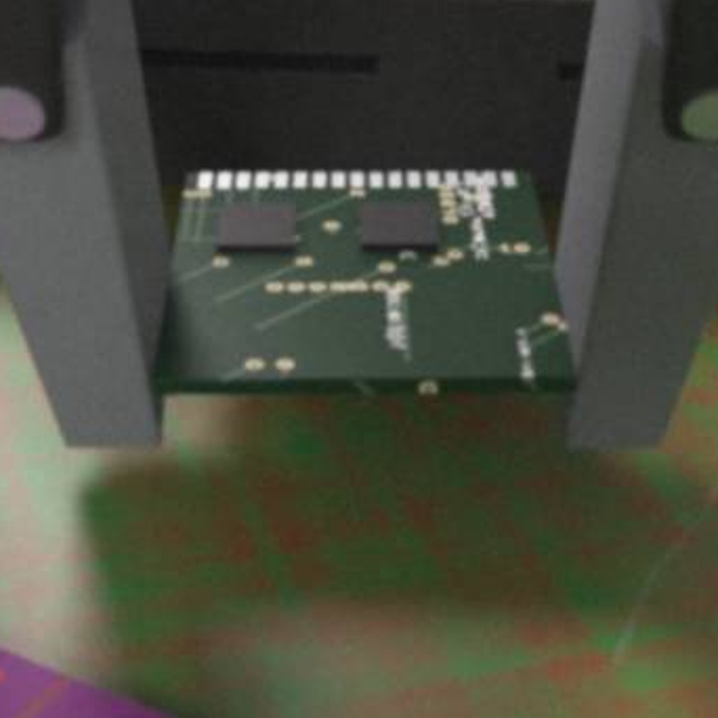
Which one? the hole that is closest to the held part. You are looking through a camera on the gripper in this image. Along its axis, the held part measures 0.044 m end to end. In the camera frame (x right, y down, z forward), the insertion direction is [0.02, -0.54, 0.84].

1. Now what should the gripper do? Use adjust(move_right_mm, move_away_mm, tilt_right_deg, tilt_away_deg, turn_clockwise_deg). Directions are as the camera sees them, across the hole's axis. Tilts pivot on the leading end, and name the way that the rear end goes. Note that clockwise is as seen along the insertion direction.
adjust(-17.5, -2.0, -2, 1, 1)
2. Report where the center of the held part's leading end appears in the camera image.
[359, 178]
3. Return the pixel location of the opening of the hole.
[218, 61]
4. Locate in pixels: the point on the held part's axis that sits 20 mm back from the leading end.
[361, 262]
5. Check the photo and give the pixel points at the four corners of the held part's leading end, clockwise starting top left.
[187, 172], [530, 170], [529, 184], [188, 186]
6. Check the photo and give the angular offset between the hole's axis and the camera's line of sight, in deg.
21
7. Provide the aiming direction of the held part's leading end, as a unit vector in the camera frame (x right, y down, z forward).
[-0.01, -0.54, 0.84]
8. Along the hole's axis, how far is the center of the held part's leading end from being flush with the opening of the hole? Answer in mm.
21.3 mm
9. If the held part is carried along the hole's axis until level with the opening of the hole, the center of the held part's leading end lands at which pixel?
[364, 103]
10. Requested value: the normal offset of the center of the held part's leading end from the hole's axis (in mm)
17.6
